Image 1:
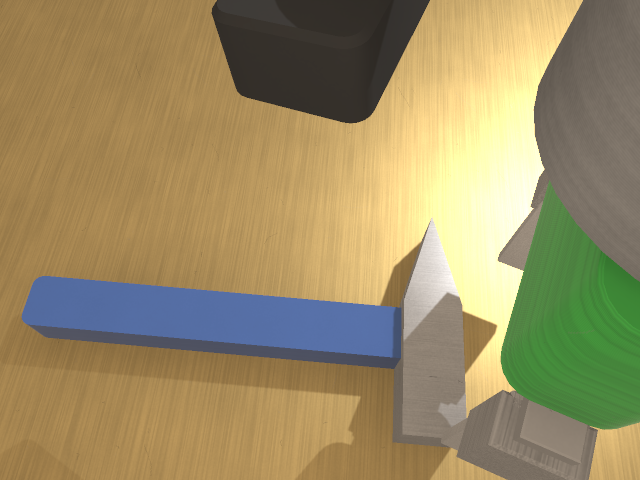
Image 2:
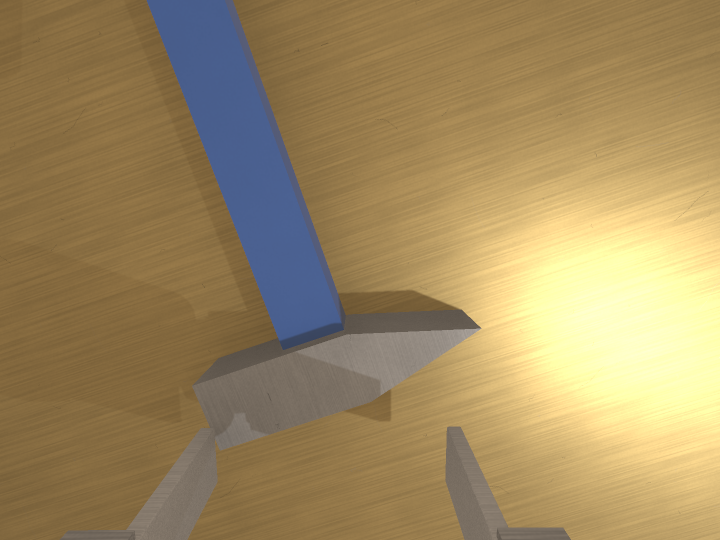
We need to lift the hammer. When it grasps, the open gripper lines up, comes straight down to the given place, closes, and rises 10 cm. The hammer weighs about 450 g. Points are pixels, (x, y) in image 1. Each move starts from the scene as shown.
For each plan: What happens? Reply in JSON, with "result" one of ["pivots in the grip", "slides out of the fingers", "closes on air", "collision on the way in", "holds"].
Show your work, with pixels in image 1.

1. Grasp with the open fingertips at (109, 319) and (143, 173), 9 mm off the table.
Way in: a finger hits the hammer at (80, 313).
Answer: {"result": "collision on the way in"}

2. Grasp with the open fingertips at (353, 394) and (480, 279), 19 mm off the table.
Way in: clear.
The fingers overlap it by 6 mm from their tips.
They meet a corner or a slope.
That's too steep for friction to hold.
Answer: {"result": "slides out of the fingers"}
